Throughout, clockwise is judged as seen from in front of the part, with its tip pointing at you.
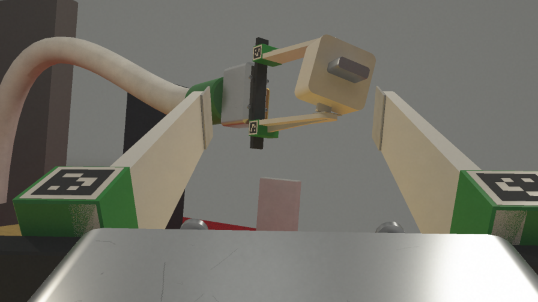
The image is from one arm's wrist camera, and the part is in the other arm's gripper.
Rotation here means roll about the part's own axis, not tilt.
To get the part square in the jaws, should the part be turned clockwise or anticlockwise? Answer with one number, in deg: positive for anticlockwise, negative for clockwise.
13
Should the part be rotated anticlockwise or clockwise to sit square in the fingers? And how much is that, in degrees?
13° anticlockwise
